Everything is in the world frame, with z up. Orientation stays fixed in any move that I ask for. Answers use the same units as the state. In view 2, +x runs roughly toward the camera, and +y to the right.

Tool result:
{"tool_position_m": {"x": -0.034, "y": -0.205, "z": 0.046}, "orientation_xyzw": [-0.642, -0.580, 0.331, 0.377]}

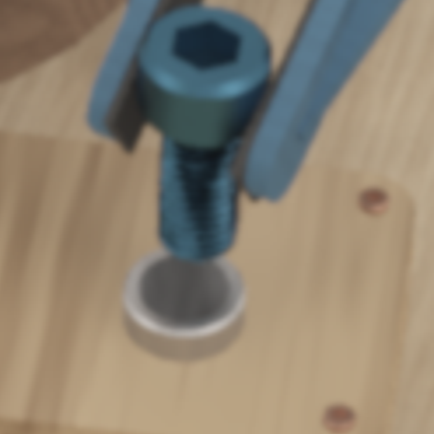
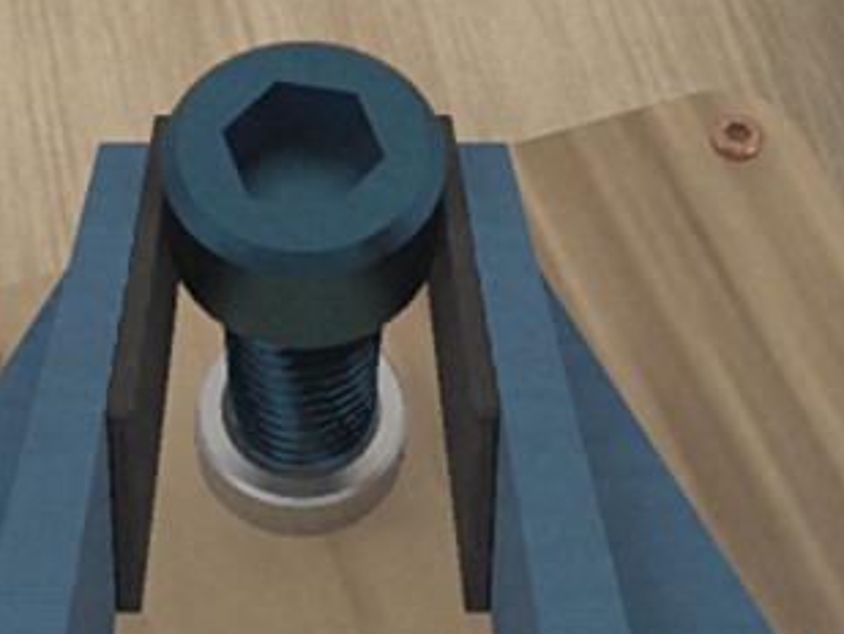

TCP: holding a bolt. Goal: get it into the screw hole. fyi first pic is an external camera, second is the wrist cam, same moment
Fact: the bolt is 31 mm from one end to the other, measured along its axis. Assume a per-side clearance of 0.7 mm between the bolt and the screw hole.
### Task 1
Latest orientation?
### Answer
[-0.642, -0.580, 0.331, 0.377]
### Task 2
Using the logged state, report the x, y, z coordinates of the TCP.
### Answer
{"x": -0.034, "y": -0.205, "z": 0.046}
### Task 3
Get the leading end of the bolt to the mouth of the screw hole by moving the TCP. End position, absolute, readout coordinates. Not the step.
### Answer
{"x": -0.037, "y": -0.205, "z": 0.040}
